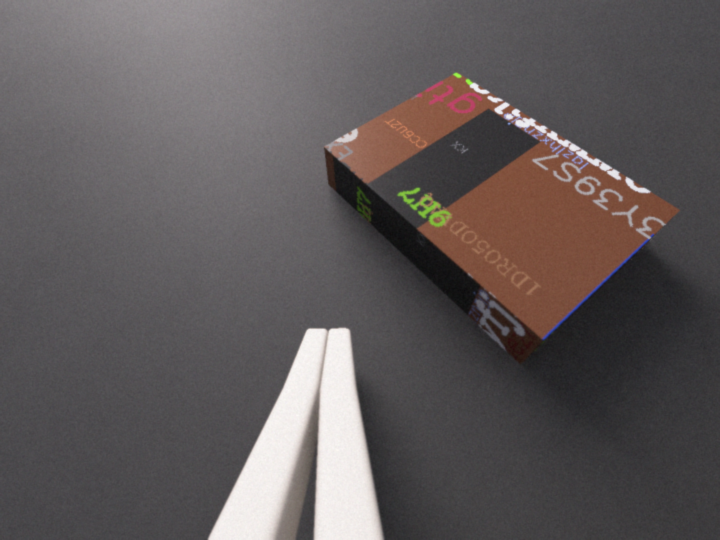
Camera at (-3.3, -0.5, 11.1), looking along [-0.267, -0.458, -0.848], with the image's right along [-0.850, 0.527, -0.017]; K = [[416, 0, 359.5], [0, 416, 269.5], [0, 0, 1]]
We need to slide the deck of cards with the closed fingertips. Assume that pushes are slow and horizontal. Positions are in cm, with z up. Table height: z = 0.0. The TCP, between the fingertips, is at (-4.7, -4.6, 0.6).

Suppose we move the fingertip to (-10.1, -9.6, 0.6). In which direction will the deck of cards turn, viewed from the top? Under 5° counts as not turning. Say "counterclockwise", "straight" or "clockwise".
clockwise

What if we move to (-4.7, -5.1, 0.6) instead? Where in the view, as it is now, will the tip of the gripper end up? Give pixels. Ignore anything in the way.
(319, 332)

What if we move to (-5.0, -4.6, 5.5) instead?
(322, 231)
